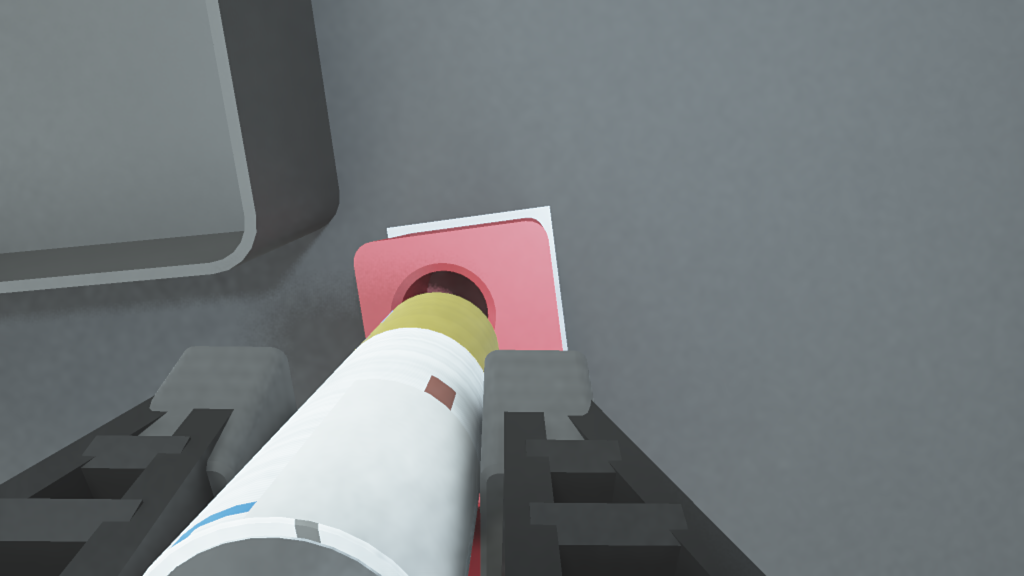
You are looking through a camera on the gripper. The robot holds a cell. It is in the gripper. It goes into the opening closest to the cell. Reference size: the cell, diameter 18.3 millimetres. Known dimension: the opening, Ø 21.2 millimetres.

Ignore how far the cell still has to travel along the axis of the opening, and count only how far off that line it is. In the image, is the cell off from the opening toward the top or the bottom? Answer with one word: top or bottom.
top
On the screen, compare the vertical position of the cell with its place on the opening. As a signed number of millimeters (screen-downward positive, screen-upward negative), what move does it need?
+4.1 mm
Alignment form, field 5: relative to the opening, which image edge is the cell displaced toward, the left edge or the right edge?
Right edge
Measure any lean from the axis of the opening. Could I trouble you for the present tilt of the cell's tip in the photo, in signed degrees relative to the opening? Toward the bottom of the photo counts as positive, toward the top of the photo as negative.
-3°
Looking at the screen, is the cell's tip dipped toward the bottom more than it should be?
No
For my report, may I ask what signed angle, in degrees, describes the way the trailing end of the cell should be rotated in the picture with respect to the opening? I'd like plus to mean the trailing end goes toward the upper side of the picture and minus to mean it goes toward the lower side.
+3°
